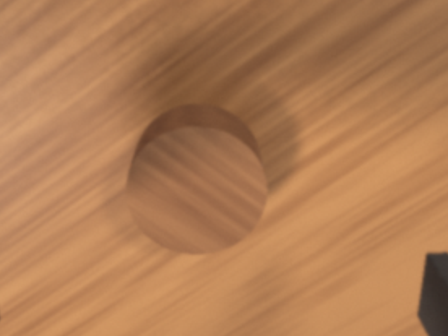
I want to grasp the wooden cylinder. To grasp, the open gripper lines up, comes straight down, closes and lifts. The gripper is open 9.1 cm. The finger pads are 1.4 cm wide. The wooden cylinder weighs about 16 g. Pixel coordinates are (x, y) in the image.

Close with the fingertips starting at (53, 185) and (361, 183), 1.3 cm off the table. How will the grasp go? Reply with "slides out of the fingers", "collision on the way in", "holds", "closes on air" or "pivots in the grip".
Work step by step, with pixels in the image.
Way in: clear.
The fingers overlap it by 0.8 cm from their tips.
Width at the pads: 3.9 cm
Once gripped, the pads press on it head-on.
Weight: about 16 g
Center of mass: (197, 177), 0.1 cm horizontally from the middle of where it's gripped
The pads can hold that.
Answer: holds
